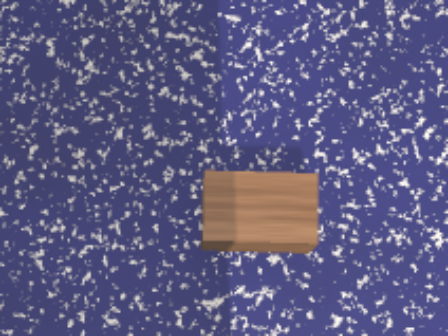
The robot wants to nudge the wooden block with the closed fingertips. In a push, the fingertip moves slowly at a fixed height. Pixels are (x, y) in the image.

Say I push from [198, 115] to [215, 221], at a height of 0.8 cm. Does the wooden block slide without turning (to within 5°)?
No.
